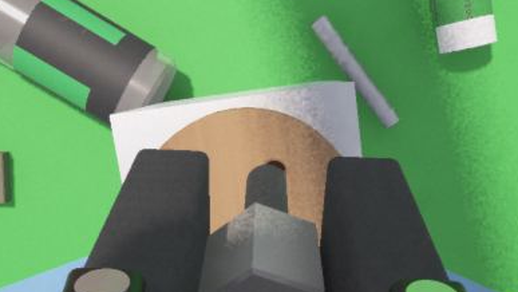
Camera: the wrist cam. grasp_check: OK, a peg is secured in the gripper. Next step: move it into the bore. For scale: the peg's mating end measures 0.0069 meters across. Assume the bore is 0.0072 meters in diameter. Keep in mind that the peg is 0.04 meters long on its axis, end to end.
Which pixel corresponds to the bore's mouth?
[274, 172]
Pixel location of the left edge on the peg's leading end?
[250, 180]
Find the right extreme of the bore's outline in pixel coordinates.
[286, 172]
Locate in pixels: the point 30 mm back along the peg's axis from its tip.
[265, 282]
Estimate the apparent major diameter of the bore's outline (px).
24 px
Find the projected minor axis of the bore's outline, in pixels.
23 px
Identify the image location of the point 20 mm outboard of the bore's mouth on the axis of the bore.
[276, 183]
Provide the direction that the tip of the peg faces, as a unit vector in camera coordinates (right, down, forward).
[0.00, -0.49, 0.87]
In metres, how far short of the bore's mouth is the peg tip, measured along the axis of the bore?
Can't tell exactly when looking along the axis: about 0.069 to 0.089 m. A look from the side would help.
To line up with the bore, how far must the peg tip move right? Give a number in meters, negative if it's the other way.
0.003
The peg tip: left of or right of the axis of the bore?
left
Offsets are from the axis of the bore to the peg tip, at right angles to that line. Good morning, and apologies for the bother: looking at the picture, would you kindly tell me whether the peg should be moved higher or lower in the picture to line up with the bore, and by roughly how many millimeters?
Lower, by 11 mm
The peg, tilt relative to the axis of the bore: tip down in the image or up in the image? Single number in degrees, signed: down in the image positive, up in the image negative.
-17
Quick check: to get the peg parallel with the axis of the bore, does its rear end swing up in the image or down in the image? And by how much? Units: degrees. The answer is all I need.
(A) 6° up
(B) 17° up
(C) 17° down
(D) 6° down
B
